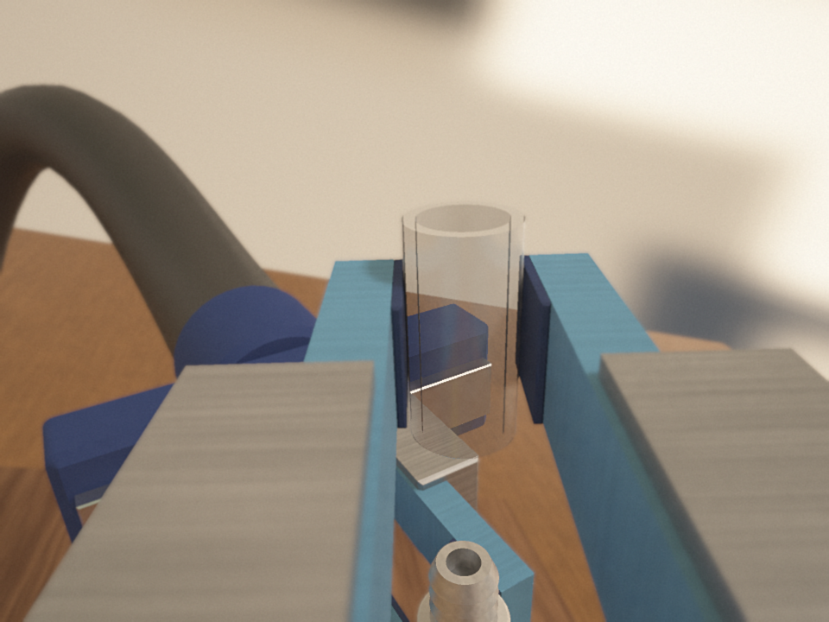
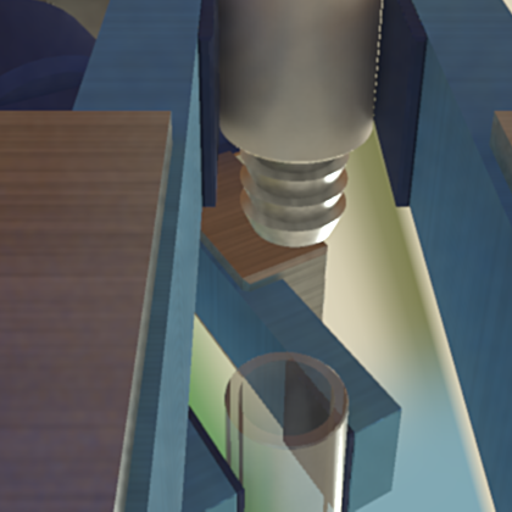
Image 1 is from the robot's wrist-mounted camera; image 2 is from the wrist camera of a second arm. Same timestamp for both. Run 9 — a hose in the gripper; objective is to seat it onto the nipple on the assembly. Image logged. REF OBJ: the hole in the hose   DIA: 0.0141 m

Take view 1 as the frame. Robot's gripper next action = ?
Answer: It's lined up and straight, so slide it straight on.
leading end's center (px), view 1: (462,426)
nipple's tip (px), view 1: (463,561)
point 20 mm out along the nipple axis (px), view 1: (463,479)
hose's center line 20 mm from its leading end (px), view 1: (462,321)
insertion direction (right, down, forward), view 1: [0.03, 0.91, 0.41]
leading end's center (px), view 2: (286,396)
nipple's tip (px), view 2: (292,220)
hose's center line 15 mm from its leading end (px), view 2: (284,466)
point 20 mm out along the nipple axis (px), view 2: (288,336)
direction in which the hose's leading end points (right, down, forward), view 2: [0.00, -0.89, -0.45]
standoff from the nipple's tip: 31.6 mm
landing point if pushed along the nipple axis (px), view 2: (291,221)
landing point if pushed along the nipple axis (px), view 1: (462,561)
